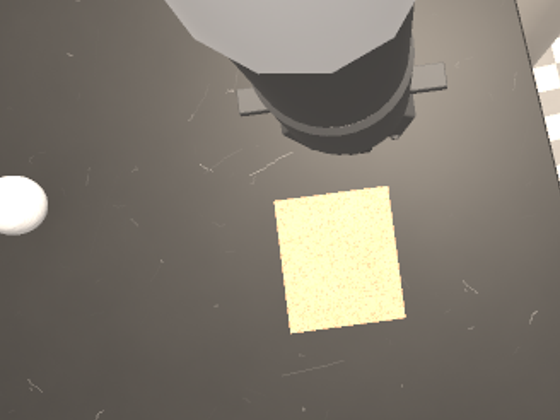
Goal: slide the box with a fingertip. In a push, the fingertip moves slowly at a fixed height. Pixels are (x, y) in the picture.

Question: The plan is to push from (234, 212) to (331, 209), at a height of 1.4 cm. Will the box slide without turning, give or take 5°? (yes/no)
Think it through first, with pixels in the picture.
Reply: In the picture, it goes mostly right.
The center of mass is at (345, 256). Projected to the push's height, it's at (349, 255).
The push's line passes above the center of mass.
Pushing right, above the center of mass, turns it clockwise.
Answer: no
